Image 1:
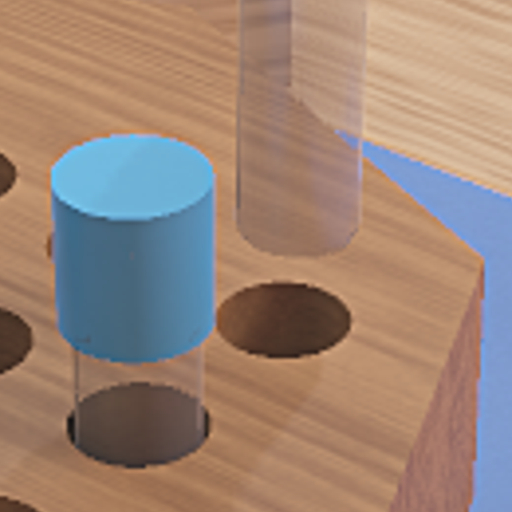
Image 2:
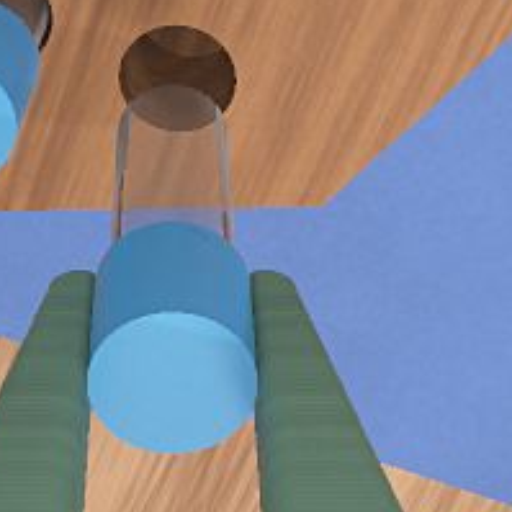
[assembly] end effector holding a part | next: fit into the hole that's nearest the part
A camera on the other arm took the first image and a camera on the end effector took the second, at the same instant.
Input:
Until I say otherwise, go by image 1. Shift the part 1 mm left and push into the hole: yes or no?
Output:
No. Tilt the part's back end 5 degrees to the near side, pivoting on its tip. Then make that move, and guide it straight in.
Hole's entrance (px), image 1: (283, 319)
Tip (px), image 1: (297, 232)
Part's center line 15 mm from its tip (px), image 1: (302, 52)
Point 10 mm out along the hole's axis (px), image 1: (283, 210)
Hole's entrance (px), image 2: (177, 79)
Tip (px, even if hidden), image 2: (172, 129)
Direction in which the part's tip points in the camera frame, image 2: [0.00, -0.46, 0.89]
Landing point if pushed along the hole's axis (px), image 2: (180, 89)
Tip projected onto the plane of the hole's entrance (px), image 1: (296, 320)
